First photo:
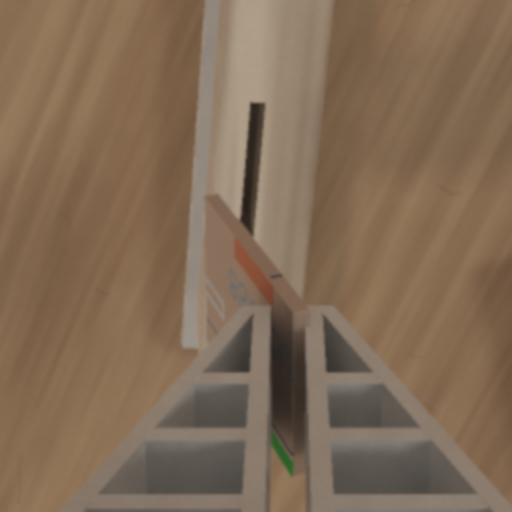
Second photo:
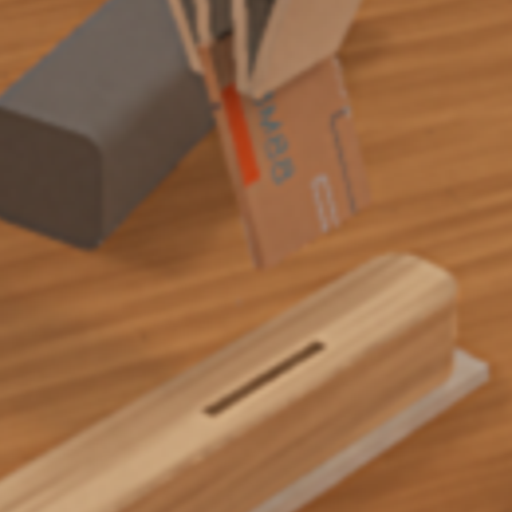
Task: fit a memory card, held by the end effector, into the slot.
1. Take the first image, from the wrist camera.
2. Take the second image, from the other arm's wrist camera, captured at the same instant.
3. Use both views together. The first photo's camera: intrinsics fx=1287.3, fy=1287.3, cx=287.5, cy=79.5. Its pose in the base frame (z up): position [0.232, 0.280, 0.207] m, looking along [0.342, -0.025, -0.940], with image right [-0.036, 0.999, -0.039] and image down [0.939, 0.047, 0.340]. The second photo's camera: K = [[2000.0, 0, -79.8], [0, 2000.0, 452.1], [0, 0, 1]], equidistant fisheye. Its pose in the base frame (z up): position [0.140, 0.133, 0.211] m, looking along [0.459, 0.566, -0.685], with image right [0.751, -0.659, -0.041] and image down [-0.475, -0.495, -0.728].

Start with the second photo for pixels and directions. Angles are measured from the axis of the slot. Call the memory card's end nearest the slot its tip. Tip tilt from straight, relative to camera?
13.5° toward the camera.
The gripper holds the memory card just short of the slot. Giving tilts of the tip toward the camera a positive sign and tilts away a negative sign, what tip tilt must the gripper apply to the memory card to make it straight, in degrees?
-13.5°
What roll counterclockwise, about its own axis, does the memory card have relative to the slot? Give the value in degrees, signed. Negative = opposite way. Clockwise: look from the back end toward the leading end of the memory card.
5.1
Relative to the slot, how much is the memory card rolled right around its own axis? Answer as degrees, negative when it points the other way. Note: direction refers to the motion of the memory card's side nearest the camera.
5.1
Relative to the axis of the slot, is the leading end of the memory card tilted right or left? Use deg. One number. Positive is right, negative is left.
12.9
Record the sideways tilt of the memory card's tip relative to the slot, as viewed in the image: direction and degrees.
Right, 12.9°
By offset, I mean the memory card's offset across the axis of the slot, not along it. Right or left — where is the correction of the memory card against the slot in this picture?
Left
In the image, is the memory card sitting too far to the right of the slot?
Yes
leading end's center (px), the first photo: (212, 268)
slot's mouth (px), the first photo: (251, 172)
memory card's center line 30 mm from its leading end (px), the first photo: (294, 387)
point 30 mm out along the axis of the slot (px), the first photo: (262, 262)
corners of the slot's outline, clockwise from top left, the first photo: (250, 101), (265, 102), (253, 240), (238, 240)
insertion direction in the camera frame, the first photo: [-0.08, -0.35, 0.93]
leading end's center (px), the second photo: (315, 236)
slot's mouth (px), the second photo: (265, 378)
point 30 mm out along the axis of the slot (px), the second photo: (263, 203)
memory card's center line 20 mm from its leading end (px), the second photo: (281, 100)
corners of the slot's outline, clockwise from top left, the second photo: (200, 410), (316, 339), (328, 346), (212, 418)
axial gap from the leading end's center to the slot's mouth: 2.6 cm
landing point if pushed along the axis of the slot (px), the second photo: (315, 386)
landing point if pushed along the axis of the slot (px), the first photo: (208, 190)
